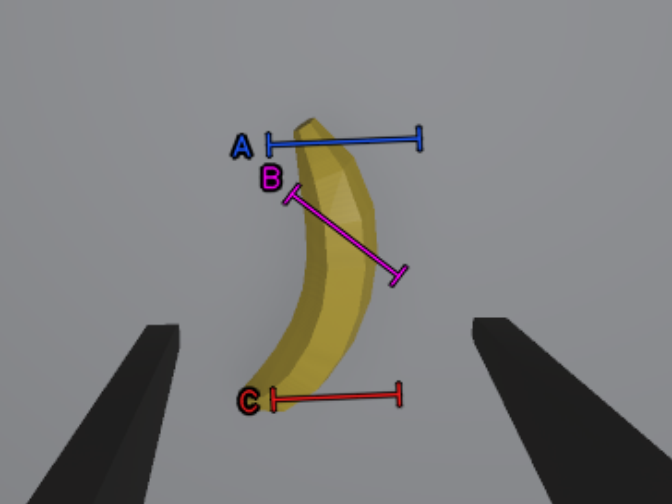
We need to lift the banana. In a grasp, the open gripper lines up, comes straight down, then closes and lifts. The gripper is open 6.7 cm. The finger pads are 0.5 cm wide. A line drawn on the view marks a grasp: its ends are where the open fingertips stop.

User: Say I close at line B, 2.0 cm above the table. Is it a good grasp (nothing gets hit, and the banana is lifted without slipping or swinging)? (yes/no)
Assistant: no
